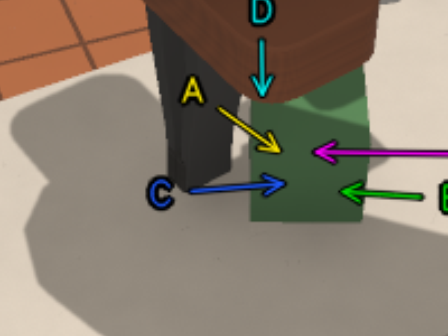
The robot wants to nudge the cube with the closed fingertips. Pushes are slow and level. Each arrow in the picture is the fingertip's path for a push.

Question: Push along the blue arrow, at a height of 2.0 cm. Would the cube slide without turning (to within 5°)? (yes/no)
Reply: no
